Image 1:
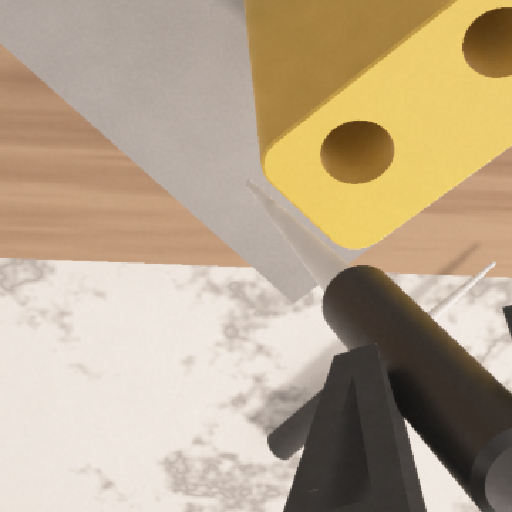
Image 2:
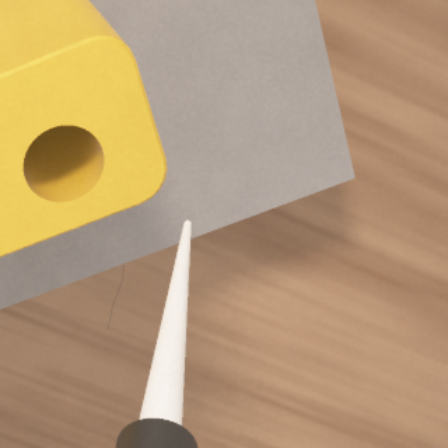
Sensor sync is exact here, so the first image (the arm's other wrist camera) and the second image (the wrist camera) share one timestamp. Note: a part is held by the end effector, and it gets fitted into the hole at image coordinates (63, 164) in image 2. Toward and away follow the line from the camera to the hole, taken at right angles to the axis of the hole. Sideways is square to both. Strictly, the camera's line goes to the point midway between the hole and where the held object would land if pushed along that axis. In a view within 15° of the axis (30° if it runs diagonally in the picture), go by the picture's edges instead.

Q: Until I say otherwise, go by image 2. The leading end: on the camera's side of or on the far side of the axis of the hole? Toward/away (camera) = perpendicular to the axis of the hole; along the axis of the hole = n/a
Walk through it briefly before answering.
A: Image 2: leading end at [187, 223], hole at [63, 164]
Image 1: leading end at [248, 182], hole at [357, 152]
Let g be the gap along the axis, d the offset away from image 2's camera, and s the offset to the right in image 2
s ≈ 11.9 mm
In image 2 it looks 16.7 mm out along the axis: 0.38 g + 0.92 d - 0.08 s = 16.7
In image 1 it looks 0.6 mm out along the axis: 0.52 g - 0.68 d + 0.52 s = 0.6
Solving: g = 9.3 mm, d = 15.3 mm
Answer: Far side

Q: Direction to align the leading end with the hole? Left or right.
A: Left
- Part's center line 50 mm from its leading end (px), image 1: [352, 294]
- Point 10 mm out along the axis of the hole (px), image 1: [364, 183]
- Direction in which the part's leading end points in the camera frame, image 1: [-0.21, -0.23, 0.95]
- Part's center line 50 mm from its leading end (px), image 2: [158, 435]
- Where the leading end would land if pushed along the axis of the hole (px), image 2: [172, 201]
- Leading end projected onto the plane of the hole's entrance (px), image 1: [245, 154]

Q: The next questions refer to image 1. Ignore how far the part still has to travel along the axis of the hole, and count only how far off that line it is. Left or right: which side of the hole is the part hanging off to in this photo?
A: left

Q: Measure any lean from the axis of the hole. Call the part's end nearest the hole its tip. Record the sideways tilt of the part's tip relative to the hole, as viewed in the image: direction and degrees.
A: Left, 15°

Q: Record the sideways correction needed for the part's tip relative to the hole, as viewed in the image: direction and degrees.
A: Right, 15°
